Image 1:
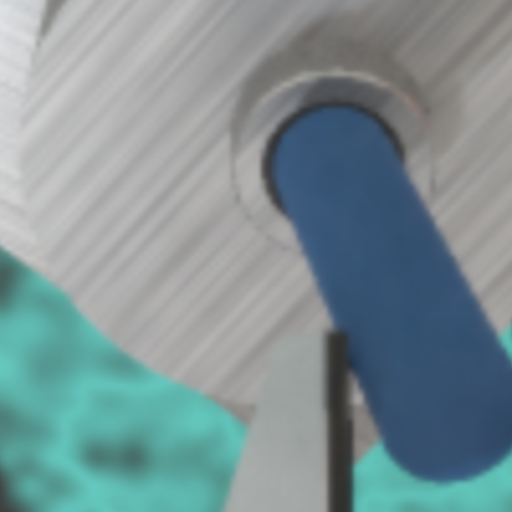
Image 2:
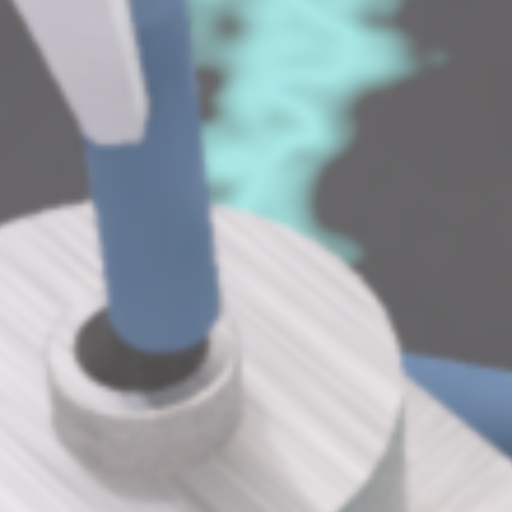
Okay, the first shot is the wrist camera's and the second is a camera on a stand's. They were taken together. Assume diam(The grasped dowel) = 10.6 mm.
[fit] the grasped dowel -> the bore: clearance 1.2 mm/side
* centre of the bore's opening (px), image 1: (334, 168)
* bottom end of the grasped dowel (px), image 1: (333, 164)
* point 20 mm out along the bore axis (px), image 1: (343, 267)
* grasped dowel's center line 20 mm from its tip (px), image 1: (379, 260)
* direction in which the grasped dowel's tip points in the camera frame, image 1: [-0.18, -0.41, 0.89]
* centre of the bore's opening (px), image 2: (141, 344)
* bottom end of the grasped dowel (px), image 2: (165, 307)
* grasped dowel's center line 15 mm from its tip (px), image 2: (152, 207)
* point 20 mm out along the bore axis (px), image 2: (126, 188)
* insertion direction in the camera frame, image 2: [0.02, 0.75, 0.66]
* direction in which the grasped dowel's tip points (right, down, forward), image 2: [0.02, 0.64, 0.77]
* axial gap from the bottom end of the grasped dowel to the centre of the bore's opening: 5 mm
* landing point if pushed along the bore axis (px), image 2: (168, 344)
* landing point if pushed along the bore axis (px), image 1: (331, 142)
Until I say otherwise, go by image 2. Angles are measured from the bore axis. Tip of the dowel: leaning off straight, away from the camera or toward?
Away
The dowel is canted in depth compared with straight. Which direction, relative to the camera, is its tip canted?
Away from the camera
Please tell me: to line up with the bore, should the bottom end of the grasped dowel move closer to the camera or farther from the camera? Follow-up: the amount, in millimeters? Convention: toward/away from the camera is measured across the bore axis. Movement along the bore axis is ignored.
0 mm
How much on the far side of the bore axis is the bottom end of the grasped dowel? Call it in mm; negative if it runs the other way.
0
